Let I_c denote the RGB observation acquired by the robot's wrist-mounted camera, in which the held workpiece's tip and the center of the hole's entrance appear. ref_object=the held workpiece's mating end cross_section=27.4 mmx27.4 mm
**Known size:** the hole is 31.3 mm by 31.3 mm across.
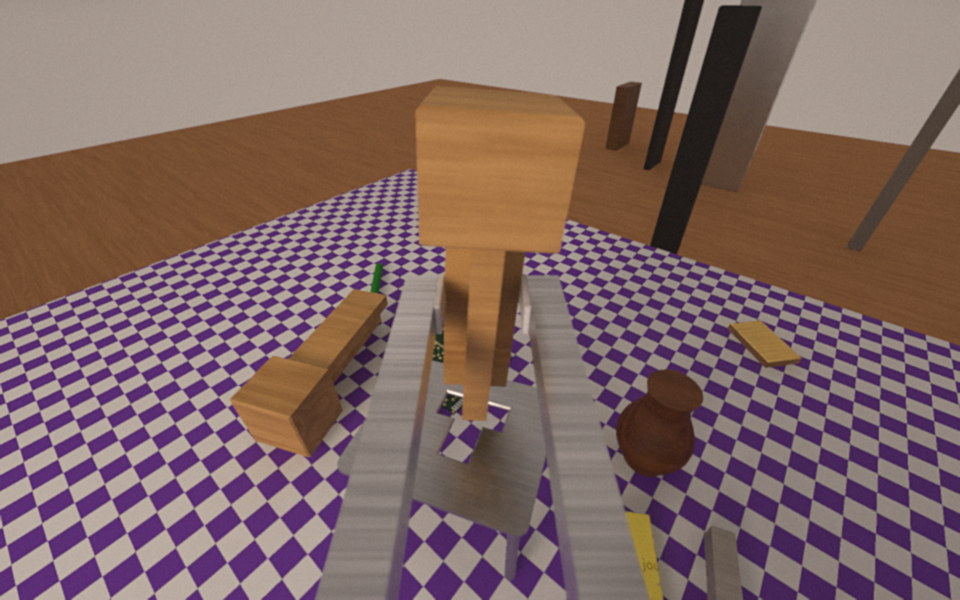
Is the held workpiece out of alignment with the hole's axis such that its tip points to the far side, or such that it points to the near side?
Near side

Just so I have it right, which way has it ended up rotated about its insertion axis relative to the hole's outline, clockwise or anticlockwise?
Anticlockwise

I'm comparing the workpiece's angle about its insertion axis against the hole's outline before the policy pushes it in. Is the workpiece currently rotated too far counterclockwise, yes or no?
Yes.

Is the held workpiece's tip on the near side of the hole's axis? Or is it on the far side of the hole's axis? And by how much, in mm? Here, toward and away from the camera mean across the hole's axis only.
3.6 mm to the far side

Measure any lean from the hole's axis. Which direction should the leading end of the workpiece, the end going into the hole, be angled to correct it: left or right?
right

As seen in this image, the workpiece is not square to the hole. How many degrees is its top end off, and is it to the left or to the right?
4.4 degrees, to the right
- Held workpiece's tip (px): (474, 396)
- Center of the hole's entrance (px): (466, 427)
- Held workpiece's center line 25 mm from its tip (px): (478, 352)
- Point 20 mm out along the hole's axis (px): (464, 398)
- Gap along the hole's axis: 16.8 mm
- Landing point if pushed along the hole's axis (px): (475, 419)
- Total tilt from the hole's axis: 5.4°
